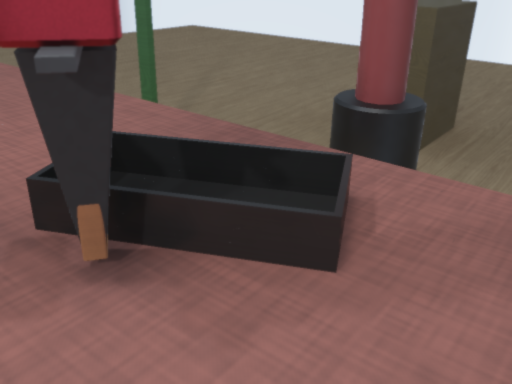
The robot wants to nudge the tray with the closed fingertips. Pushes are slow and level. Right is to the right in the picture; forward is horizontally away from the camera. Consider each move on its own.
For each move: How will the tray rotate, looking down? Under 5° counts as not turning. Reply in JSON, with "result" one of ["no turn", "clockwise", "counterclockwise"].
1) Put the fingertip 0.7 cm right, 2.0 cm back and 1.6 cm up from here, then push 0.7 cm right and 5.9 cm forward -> {"result": "clockwise"}
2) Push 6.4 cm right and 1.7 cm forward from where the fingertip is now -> {"result": "counterclockwise"}
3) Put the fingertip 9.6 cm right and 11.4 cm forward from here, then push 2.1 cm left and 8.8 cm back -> {"result": "clockwise"}
